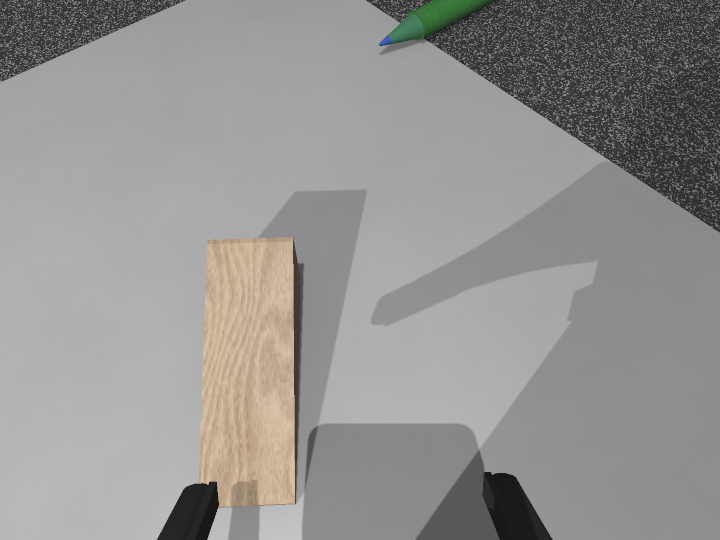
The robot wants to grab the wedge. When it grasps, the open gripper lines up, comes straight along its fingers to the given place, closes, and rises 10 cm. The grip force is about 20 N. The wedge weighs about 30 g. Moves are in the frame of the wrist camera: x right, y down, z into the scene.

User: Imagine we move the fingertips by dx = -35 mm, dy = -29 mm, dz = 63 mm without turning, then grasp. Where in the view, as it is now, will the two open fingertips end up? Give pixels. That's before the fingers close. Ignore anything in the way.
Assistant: [174, 342] and [352, 337]

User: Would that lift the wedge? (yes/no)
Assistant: yes

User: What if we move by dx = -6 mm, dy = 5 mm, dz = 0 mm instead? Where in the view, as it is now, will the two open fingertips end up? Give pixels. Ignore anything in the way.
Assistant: [193, 510] and [458, 501]

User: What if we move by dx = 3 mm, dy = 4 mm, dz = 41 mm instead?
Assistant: [262, 449] and [462, 443]

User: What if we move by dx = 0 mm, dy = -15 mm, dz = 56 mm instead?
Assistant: [261, 382] and [445, 377]
